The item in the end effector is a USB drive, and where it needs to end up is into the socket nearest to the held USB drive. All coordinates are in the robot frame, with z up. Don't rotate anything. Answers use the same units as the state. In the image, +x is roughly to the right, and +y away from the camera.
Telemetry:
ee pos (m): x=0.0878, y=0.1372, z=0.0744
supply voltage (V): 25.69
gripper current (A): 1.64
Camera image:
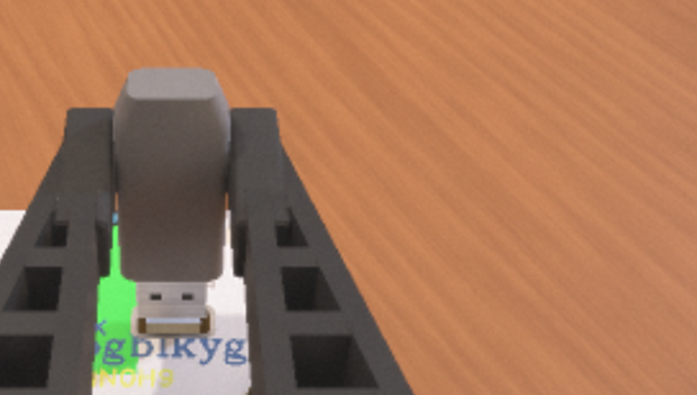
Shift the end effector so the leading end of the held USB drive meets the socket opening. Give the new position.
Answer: x=0.0881, y=0.1365, z=0.0718

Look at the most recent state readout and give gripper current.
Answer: 1.64 A
